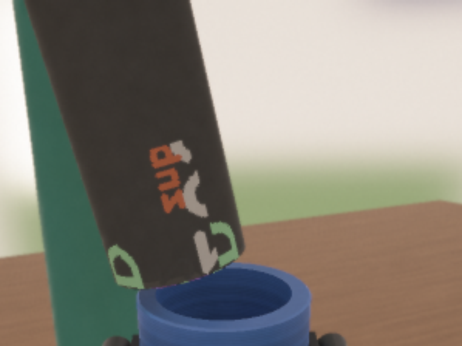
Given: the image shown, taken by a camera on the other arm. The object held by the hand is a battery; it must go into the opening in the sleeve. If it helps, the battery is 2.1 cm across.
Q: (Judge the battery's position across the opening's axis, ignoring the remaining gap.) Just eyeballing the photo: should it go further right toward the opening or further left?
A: It should go further right.

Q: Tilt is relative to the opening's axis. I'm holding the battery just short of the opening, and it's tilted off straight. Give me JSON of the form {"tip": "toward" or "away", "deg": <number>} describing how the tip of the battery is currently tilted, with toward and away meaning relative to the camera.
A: {"tip": "toward", "deg": 2}

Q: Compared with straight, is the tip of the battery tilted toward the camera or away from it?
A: The tip is tilted 2° toward the camera.

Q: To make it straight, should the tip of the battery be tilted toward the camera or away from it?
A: The tip should be tilted 2° away from the camera.

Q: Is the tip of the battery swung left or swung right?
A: It's swung right.
